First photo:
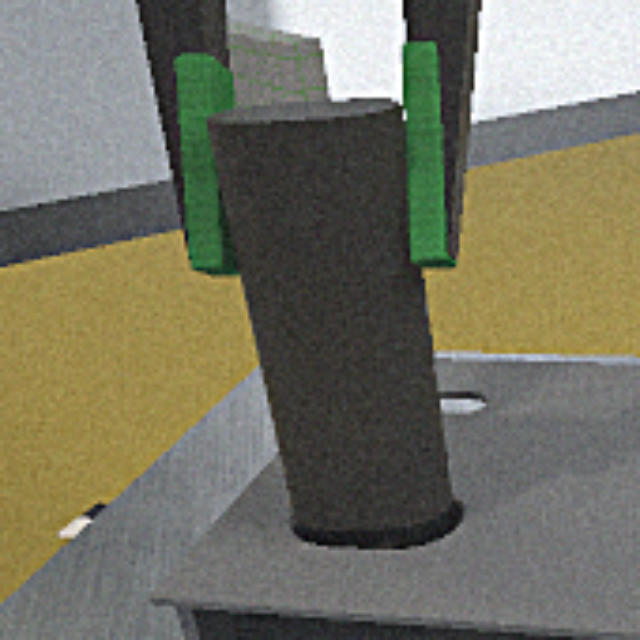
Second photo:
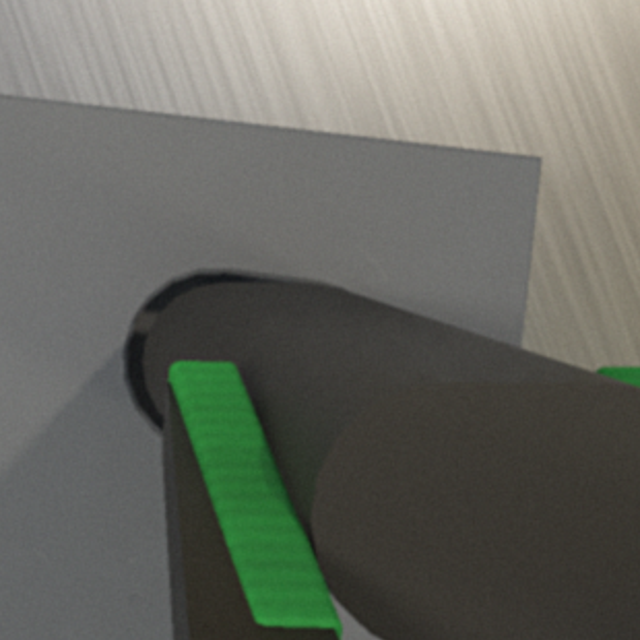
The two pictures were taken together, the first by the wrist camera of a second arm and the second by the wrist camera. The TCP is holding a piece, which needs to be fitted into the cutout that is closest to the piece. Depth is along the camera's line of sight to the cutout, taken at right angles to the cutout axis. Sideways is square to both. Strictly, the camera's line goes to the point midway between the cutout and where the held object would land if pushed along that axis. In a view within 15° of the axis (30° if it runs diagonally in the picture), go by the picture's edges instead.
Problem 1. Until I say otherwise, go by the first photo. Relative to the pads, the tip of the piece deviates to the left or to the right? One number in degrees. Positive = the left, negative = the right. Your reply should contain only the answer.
0

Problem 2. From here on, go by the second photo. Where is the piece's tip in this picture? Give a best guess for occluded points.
(267, 364)

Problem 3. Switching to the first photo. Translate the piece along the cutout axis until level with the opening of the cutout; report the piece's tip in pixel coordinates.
(375, 517)

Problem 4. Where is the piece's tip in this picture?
(373, 503)

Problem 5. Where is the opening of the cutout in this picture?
(377, 514)

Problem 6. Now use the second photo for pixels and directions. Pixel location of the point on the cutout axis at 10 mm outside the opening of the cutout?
(282, 379)

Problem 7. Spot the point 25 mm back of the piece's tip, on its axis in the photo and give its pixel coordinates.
(333, 404)

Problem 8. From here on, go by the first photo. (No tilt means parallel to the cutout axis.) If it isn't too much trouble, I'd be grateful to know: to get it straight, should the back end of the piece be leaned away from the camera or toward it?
Toward

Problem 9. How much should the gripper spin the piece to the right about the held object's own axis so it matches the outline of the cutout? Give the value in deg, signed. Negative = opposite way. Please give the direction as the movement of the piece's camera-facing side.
-7

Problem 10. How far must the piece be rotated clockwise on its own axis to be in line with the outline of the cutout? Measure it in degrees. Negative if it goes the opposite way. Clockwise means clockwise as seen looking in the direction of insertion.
7

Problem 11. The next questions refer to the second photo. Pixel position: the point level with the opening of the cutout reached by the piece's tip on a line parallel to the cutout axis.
(261, 361)

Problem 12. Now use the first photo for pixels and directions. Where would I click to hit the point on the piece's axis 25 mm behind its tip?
(350, 375)

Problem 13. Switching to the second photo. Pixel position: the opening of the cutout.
(260, 368)
